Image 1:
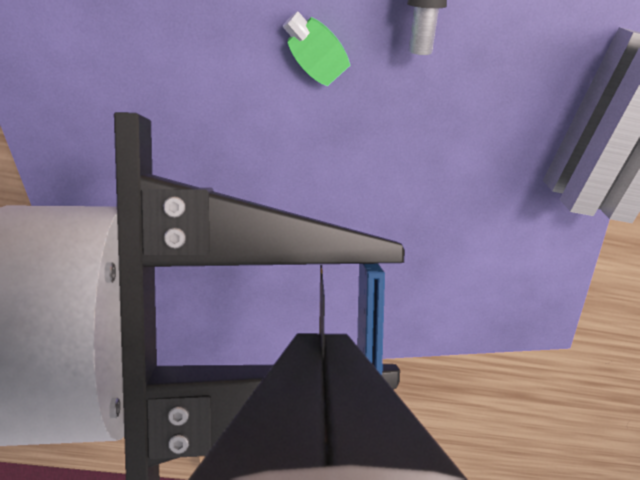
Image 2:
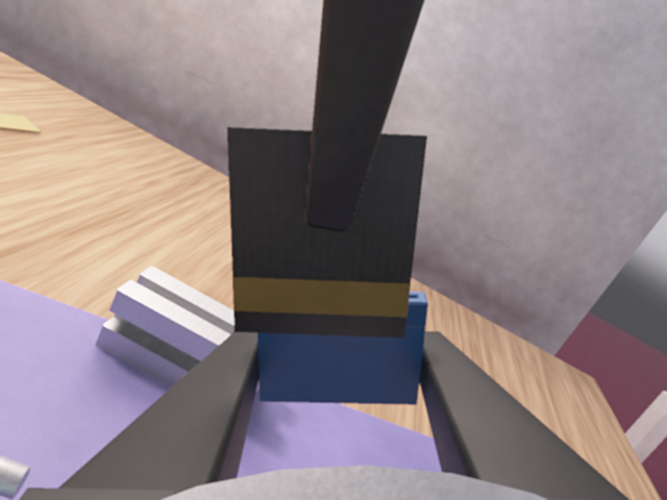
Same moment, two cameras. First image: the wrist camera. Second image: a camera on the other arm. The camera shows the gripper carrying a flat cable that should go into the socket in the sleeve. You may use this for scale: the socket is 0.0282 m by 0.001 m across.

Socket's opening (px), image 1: [374, 331]
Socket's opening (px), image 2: [342, 294]
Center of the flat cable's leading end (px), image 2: [319, 334]
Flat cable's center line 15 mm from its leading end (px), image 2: [322, 250]
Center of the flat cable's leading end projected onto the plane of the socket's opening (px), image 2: [319, 336]
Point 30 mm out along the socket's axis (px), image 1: [392, 374]
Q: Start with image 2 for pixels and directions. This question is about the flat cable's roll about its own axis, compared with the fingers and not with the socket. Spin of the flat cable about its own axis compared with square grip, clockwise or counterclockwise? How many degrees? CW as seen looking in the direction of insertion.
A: 0°
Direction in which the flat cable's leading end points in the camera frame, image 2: [-0.04, 0.91, 0.41]
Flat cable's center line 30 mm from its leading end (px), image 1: [322, 359]
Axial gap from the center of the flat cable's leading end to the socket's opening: 1 mm
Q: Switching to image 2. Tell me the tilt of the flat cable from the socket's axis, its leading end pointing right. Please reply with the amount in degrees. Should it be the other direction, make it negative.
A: -1
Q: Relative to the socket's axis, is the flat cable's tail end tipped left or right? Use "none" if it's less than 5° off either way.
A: none
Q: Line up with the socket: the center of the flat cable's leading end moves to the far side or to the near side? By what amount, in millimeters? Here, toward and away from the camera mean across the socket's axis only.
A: Far side, 15 mm
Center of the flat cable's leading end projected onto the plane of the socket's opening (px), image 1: [320, 316]
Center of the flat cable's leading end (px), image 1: [320, 316]
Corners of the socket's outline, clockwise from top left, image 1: [374, 279], [378, 279], [375, 381], [371, 381]
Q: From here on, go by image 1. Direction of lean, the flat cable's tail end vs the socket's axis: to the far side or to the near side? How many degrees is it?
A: Far side, 1°
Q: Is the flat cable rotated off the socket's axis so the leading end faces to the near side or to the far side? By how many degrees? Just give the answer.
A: Near side, 1°
